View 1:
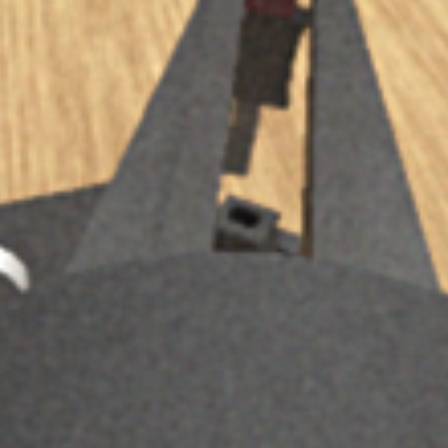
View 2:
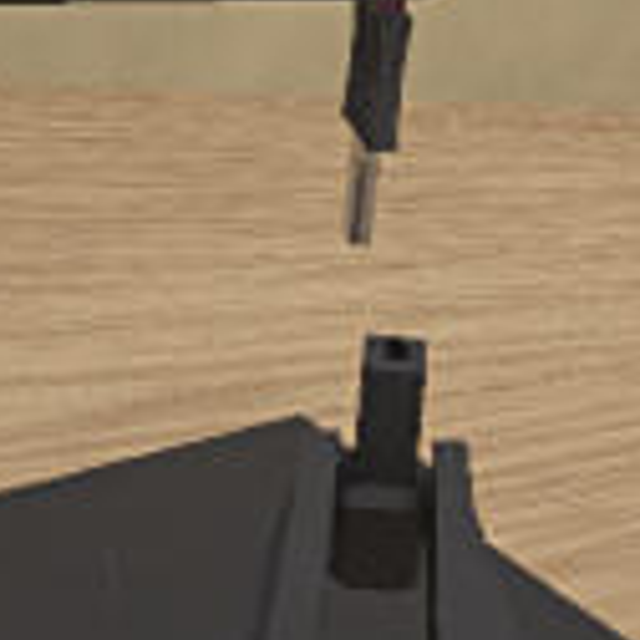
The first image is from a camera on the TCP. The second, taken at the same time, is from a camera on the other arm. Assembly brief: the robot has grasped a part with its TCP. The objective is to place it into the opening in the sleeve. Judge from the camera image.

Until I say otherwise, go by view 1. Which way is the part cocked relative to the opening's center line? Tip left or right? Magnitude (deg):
left, 7°
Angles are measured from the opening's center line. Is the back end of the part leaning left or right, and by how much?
Right, 7°
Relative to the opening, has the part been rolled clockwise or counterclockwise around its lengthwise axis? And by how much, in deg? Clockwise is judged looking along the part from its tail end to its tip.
Hard to tell from this view: probably between 11° counterclockwise and 42° counterclockwise. A closer look or another angle would help.
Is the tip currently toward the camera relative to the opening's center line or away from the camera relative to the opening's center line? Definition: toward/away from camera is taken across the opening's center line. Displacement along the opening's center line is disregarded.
toward
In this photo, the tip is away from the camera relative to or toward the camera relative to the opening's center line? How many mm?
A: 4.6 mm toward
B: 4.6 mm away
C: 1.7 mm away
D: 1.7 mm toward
A
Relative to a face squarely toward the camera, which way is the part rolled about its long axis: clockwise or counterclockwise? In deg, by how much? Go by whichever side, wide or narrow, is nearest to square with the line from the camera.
Hard to tell from this view: somewhere between 14° clockwise and 25° counterclockwise. A closer look or another angle would help.
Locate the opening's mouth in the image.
[244, 216]
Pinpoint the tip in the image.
[234, 169]
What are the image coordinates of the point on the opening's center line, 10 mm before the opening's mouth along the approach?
[248, 154]
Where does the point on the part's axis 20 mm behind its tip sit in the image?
[262, 39]
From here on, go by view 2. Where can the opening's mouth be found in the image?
[395, 350]
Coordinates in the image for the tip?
[356, 237]
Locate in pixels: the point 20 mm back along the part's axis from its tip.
[377, 51]
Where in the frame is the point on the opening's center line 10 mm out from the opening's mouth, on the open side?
[403, 257]
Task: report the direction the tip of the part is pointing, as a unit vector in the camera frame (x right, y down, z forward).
[-0.12, 0.96, 0.26]
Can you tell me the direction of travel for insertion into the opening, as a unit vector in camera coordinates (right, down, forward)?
[-0.09, 0.99, 0.14]
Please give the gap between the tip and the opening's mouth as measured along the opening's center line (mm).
11.6 mm
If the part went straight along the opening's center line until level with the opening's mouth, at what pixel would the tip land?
[346, 346]
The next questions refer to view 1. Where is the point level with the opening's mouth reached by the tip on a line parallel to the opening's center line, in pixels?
[229, 243]
